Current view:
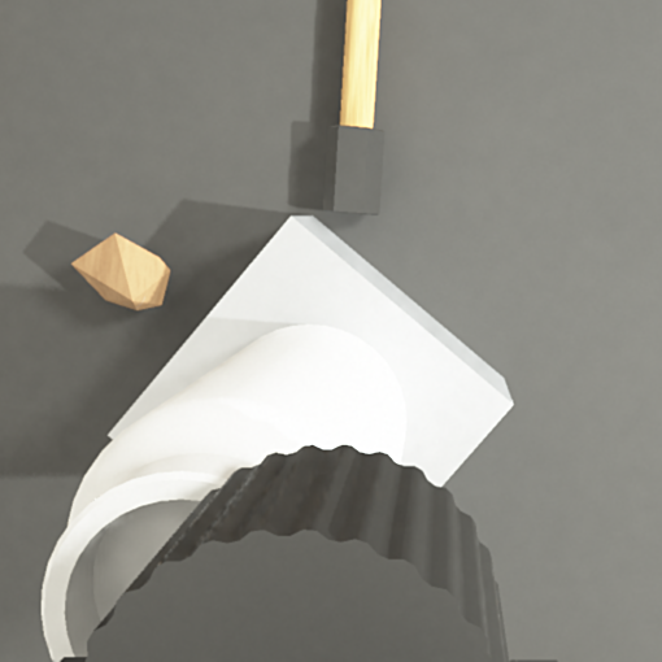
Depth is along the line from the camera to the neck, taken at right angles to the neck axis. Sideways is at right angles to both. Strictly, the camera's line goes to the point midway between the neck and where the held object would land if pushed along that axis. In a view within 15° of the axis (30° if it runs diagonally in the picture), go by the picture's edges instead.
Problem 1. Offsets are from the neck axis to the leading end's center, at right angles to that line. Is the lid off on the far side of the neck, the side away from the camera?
No
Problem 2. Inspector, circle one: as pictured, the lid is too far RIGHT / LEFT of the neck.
Right
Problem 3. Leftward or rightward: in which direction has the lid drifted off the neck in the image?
Rightward
